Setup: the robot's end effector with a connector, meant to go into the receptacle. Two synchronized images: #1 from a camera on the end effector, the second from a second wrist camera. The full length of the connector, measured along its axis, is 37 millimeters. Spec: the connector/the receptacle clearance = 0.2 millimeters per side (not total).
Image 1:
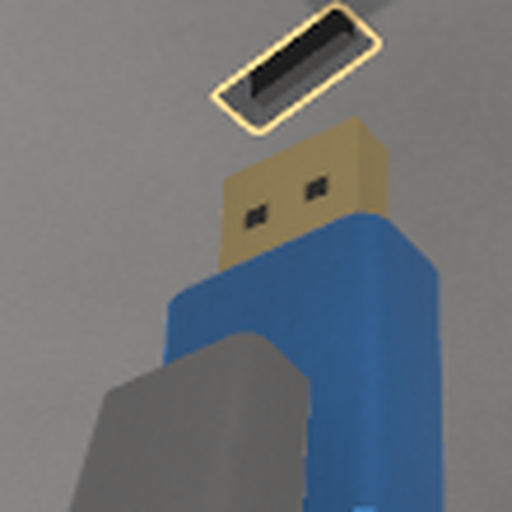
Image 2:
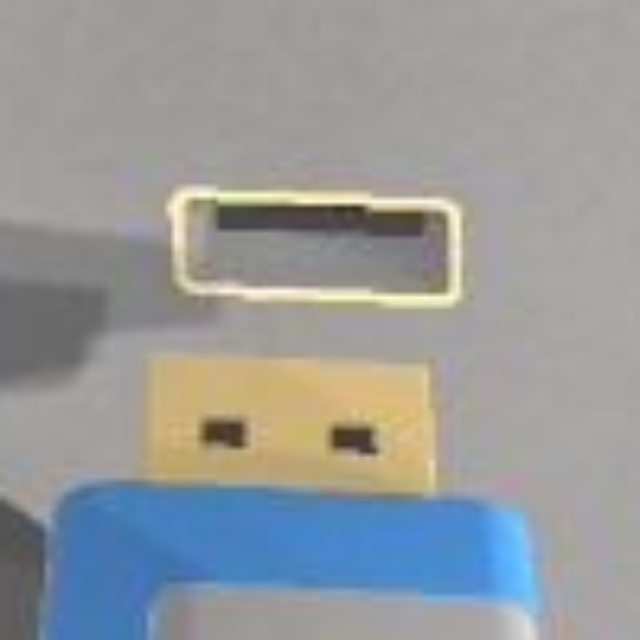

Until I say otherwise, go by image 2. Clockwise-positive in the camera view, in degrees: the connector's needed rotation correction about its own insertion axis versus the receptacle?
-6°
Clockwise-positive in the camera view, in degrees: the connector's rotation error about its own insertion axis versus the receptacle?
6°
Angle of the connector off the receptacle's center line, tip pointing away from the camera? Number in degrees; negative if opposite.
3
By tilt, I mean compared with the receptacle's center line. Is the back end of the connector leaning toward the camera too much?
Yes
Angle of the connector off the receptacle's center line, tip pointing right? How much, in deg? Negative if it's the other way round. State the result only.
-7
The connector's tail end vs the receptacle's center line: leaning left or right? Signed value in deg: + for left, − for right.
-7
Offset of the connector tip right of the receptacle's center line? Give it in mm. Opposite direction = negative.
0.0
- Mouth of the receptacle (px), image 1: (296, 69)
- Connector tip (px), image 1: (305, 163)
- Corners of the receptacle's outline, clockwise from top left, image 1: (216, 95), (336, 5), (377, 43), (257, 130)
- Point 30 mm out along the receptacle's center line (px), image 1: (322, 341)
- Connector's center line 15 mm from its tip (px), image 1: (301, 320)
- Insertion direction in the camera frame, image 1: [-0.07, -0.72, 0.69]
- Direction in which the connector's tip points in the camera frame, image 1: [0.01, -0.79, 0.61]
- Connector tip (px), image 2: (284, 397)
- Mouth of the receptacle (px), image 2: (316, 247)
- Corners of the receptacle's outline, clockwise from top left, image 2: (181, 197), (450, 209), (450, 295), (187, 283)
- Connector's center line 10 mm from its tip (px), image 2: (284, 545)
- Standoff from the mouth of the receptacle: 11.3 mm
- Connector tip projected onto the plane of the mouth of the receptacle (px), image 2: (315, 247)
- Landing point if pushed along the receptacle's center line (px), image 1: (296, 69)
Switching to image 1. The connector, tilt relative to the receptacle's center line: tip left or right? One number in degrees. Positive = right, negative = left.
5
